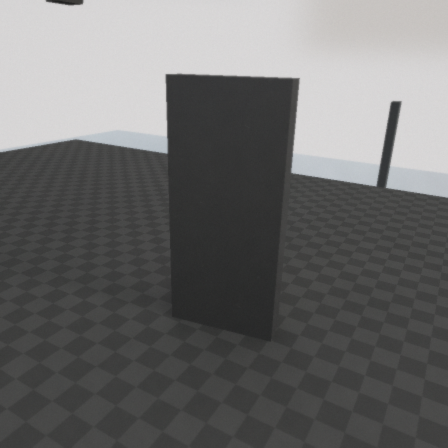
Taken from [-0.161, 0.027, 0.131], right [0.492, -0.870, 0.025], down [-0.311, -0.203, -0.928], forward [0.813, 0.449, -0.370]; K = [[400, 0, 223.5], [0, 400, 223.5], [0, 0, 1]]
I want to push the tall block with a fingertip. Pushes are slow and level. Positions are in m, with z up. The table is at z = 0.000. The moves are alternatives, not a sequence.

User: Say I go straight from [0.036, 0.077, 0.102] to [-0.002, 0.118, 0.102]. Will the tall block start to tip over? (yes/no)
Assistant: yes

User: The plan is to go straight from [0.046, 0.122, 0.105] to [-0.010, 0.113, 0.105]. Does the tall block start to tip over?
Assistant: Yes.
